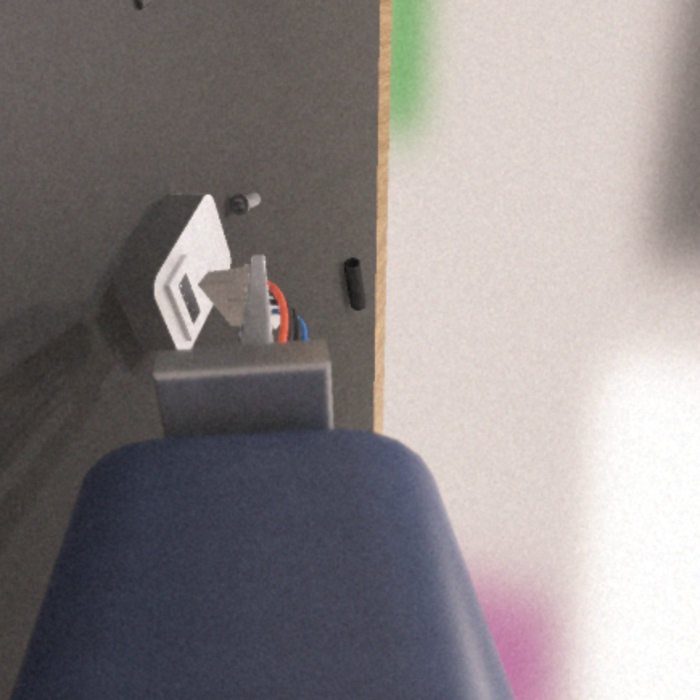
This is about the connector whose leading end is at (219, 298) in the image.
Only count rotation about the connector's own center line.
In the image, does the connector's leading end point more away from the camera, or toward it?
away
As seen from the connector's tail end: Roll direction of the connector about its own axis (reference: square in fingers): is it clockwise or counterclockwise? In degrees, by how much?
counterclockwise, 22 deg
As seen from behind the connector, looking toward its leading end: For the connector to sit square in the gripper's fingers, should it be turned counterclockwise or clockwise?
clockwise
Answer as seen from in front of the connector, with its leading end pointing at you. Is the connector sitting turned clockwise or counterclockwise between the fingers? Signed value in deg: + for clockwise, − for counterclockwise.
+22
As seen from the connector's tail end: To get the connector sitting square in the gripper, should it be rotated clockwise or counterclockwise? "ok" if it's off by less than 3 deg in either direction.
clockwise
